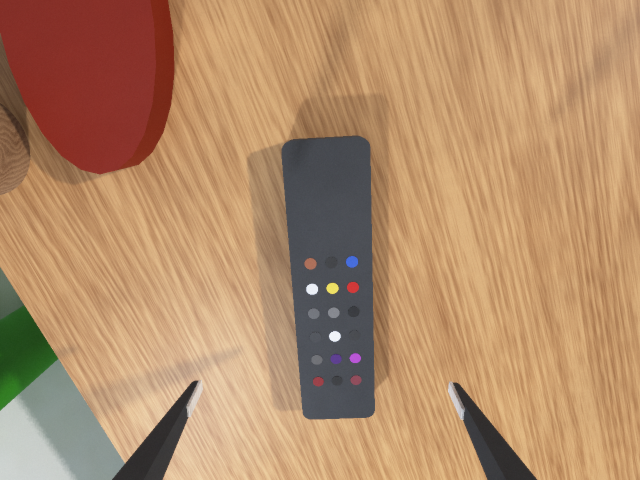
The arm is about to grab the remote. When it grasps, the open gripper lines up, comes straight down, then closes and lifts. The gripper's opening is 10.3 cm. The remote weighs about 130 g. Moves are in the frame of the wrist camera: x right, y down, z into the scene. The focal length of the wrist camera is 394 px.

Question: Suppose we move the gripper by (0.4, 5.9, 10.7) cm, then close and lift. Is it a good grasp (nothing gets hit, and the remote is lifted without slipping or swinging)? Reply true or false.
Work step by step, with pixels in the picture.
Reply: Open fingertips: (254, 413) and (403, 414)
Their height above the table: 0.7 cm
Way in: clear.
Between the pads: nothing. They close 0.3 cm to the side of it.
Answer: false

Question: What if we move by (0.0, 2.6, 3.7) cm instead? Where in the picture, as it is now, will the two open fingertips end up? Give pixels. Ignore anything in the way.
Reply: (223, 408) and (424, 410)

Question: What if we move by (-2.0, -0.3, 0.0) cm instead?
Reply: (156, 378) and (401, 380)

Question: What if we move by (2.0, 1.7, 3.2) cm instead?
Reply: (261, 393) and (467, 395)

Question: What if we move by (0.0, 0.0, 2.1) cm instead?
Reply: (215, 368) and (433, 369)

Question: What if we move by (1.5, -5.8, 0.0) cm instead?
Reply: (239, 247) and (484, 248)

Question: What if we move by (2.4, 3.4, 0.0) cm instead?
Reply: (260, 465) and (506, 467)

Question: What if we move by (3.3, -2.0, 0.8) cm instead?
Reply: (283, 333) and (518, 334)

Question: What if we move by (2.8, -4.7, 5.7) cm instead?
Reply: (281, 265) and (464, 265)
